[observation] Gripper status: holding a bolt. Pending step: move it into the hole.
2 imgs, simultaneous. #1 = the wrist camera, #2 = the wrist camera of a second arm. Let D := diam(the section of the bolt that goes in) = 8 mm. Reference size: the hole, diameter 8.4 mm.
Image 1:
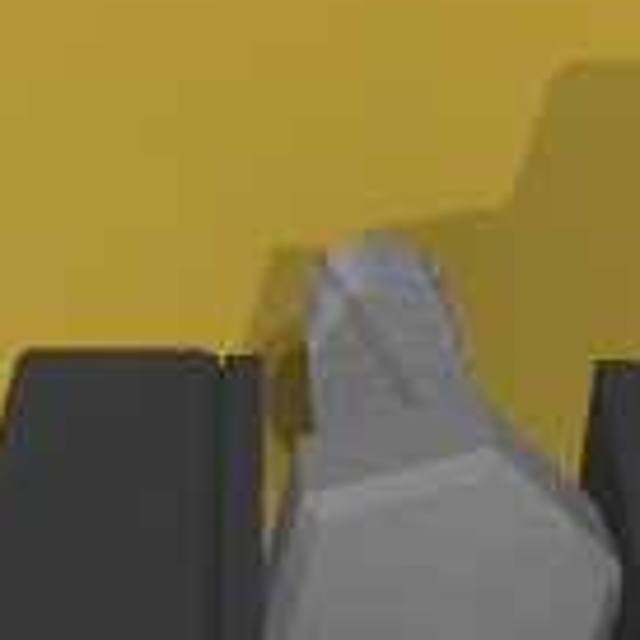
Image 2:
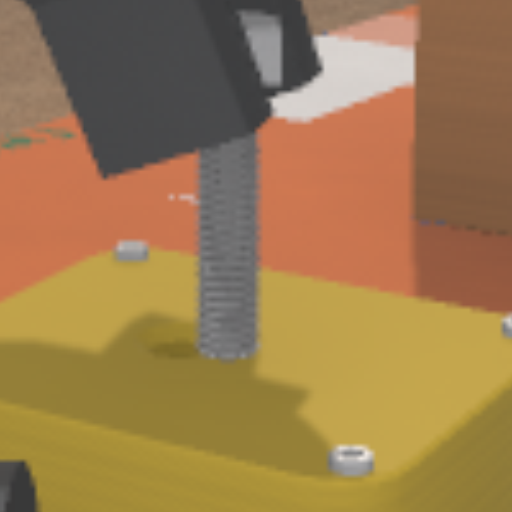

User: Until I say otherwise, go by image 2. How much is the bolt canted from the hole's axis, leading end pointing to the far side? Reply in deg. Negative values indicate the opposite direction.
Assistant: 0.0

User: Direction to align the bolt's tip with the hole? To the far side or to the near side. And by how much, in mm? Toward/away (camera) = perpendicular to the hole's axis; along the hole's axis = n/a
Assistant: 4 mm to the far side

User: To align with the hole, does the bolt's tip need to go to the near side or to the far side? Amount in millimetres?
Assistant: 4 mm to the far side
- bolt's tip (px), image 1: (373, 299)
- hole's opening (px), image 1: (339, 412)
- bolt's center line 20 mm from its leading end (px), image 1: (399, 424)
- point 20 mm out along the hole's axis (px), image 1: (358, 556)
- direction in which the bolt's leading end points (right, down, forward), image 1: [0.01, -0.29, 0.96]
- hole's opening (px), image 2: (181, 340)
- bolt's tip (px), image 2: (228, 349)
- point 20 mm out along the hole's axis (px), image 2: (180, 189)
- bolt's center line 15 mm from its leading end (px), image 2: (228, 235)
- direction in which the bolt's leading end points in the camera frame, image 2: [0.00, 0.95, 0.31]
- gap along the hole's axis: 0 mm
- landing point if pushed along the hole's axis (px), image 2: (228, 350)
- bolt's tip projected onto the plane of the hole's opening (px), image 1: (373, 298)

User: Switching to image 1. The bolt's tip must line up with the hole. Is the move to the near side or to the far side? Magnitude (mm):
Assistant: 6 mm to the far side

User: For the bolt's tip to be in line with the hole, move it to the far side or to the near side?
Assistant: far side
